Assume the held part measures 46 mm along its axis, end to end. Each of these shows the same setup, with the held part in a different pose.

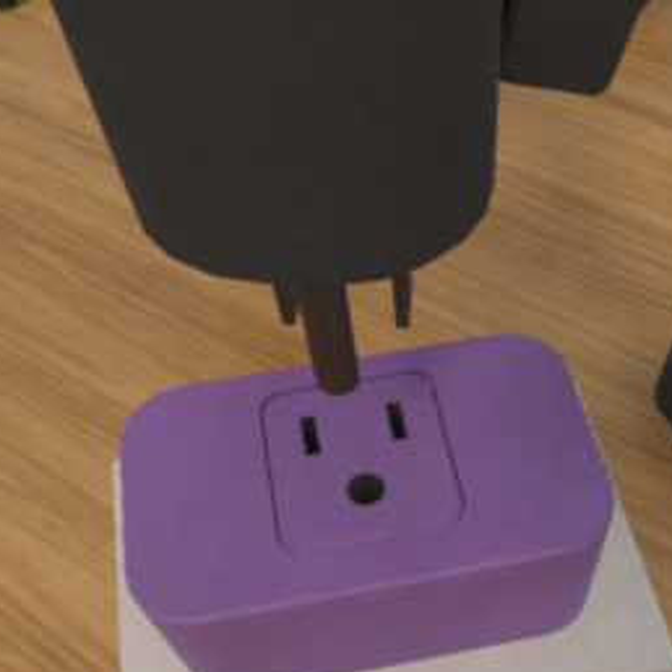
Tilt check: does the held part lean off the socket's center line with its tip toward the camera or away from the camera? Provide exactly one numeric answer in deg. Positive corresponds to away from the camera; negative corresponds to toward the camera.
0
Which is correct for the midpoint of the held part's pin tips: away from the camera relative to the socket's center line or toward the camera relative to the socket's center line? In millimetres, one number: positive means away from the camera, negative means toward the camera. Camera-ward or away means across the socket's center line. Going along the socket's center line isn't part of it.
-4.7
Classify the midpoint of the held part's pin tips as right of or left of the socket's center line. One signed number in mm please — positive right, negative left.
0.6
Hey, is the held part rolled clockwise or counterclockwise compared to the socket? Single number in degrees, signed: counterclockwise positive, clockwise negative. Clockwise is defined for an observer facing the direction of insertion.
-15
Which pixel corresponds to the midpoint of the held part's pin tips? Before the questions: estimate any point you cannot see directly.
(344,341)
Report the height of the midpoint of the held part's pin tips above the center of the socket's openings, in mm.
25.8 mm

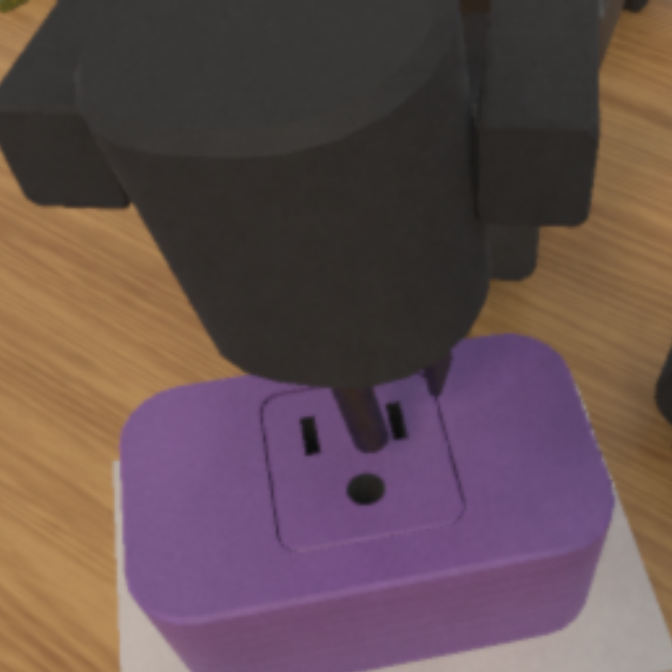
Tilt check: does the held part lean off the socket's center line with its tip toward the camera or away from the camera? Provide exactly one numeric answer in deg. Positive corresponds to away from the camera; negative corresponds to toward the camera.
0
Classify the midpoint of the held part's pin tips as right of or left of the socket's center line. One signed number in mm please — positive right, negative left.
4.6
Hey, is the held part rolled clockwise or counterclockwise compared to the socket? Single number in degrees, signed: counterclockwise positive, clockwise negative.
-27
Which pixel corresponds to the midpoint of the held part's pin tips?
(385,404)
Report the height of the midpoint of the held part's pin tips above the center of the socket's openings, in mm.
10.3 mm

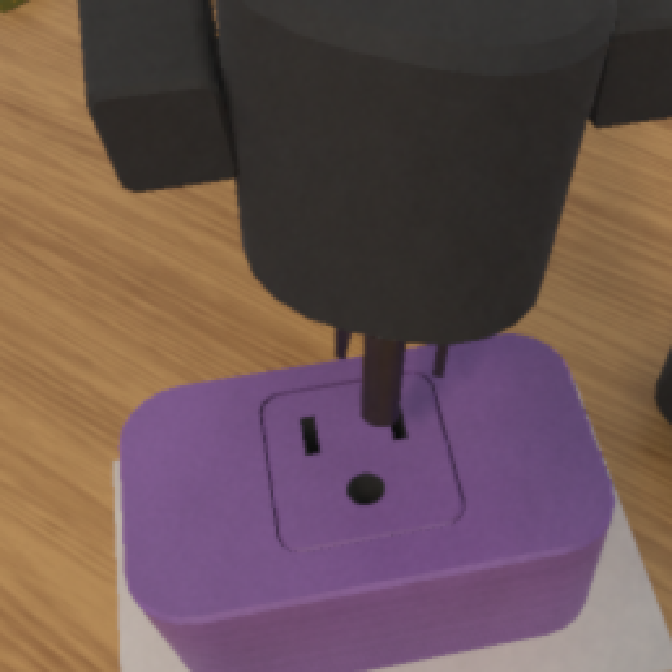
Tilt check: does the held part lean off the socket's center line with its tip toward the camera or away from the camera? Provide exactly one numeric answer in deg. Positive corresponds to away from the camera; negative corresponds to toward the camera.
-1
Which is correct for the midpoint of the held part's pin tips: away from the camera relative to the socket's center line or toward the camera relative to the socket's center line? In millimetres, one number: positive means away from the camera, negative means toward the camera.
0.5
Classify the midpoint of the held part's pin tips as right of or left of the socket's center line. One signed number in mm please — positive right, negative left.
5.1
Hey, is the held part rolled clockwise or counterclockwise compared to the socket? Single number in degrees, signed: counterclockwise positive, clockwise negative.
-19
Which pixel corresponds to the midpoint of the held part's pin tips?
(386,381)
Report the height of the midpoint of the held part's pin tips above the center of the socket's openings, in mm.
13.5 mm
